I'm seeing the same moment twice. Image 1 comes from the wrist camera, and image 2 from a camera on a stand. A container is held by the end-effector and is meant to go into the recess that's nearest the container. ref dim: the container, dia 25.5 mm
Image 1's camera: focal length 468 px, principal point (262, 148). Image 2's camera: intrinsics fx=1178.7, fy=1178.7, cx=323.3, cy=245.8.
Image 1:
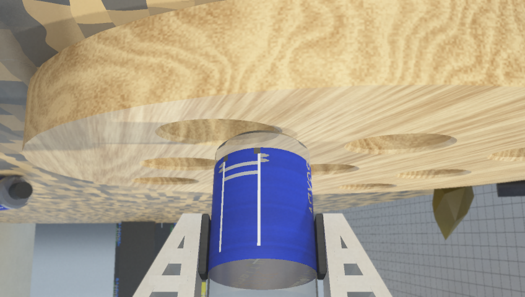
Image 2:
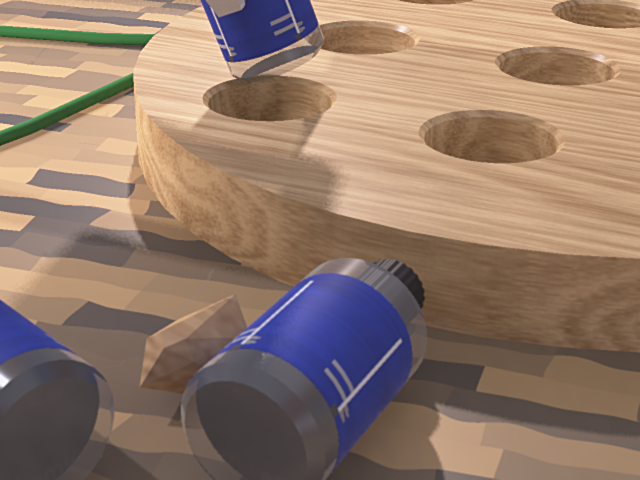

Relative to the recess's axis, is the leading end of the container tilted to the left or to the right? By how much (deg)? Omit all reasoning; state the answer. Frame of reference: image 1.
1 degree right

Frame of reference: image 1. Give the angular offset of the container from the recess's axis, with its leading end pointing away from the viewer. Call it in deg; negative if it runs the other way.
21
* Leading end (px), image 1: (262, 151)
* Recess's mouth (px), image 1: (218, 133)
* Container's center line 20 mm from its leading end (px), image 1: (262, 220)
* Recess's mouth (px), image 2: (270, 97)
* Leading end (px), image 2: (280, 63)
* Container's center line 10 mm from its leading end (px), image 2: (266, 27)
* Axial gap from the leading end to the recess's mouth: 4.9 mm
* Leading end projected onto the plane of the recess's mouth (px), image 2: (280, 81)
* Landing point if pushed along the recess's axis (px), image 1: (262, 134)
